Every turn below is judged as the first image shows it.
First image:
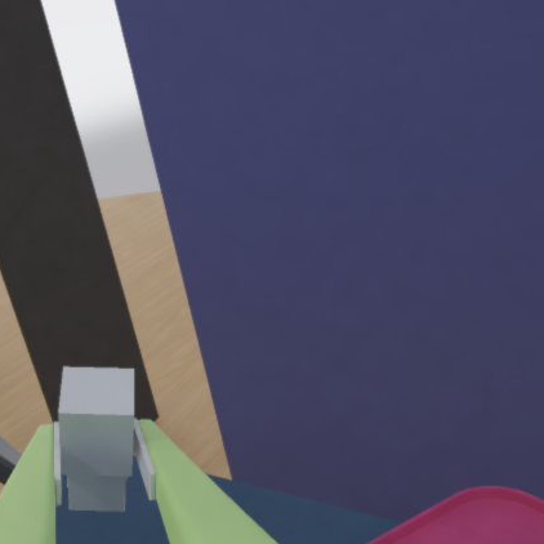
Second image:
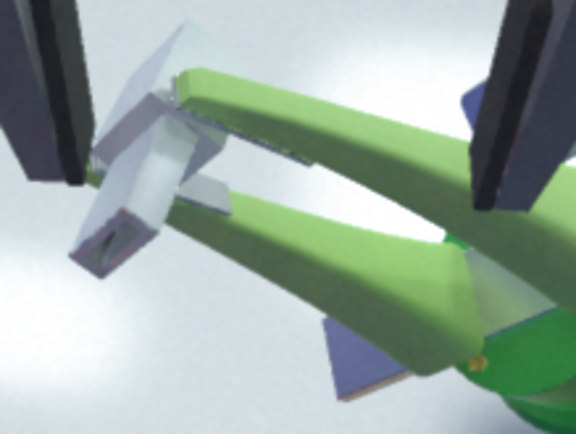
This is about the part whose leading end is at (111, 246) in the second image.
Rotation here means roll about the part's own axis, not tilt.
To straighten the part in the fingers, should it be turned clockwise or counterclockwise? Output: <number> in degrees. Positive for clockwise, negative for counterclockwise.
-6

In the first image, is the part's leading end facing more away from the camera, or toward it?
Away
